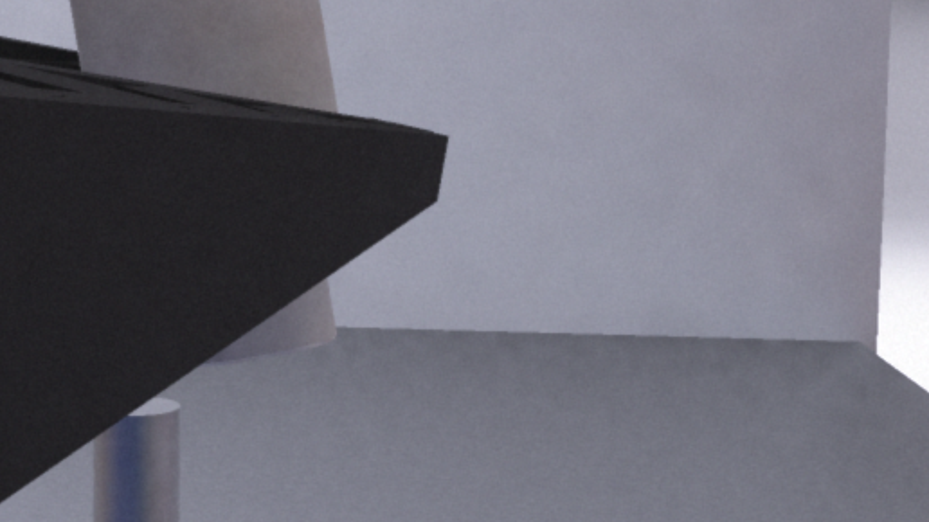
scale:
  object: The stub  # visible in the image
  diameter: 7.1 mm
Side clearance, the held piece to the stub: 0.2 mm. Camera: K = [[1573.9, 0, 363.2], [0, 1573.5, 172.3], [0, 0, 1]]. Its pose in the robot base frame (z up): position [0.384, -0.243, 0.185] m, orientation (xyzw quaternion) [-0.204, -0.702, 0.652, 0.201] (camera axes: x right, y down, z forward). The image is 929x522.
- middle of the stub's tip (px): (136, 406)
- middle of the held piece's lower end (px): (253, 352)
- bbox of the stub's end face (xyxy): [93, 396, 180, 415]
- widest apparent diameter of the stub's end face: 87 px
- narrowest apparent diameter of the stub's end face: 19 px
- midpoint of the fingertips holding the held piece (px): (257, 123)
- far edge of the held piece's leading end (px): (252, 345)
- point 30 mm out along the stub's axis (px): (139, 40)
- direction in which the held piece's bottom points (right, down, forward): [0.16, 0.99, -0.01]
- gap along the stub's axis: 0.67 cm
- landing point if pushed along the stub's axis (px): (252, 440)
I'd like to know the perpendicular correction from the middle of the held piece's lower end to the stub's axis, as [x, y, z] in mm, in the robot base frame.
[2.5, -15.1, 0.0]
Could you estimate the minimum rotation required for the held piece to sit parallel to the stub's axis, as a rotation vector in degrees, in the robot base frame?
[-10, -6, 0]
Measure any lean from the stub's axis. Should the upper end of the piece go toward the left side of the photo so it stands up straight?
No
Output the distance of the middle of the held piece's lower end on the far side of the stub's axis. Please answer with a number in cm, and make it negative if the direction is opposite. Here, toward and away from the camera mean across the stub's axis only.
-1.23
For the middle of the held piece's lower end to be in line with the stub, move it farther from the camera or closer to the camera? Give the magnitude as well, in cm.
1.23 cm farther
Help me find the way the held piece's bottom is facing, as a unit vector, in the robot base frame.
[-0.11, 0.16, -0.98]
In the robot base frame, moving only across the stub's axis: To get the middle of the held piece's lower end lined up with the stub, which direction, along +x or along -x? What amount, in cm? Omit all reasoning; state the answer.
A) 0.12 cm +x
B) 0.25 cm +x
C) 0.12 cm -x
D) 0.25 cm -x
B
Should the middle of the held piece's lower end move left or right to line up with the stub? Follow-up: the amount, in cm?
0.91 cm left
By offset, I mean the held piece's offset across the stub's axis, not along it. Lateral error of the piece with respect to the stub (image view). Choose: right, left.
Right
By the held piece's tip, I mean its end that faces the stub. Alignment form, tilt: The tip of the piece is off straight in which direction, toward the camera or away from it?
The tip is off straight by 5.7° toward the camera.
